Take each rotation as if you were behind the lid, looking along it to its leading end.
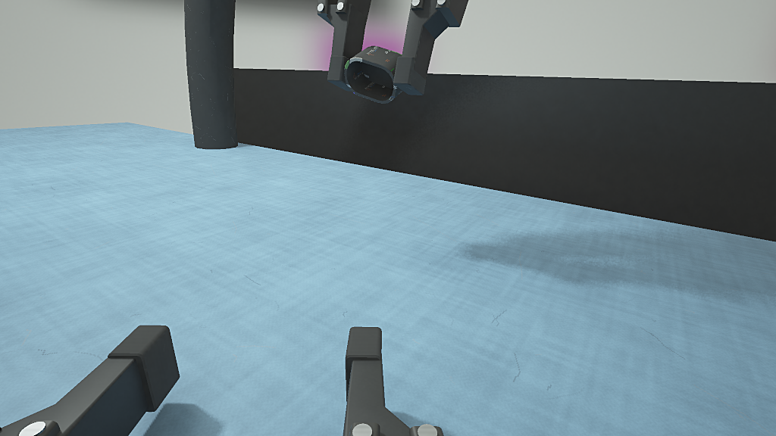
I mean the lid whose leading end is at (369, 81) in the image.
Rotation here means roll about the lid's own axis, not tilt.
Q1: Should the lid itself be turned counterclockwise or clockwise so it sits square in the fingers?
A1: Clockwise
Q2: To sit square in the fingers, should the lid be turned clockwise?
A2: Yes
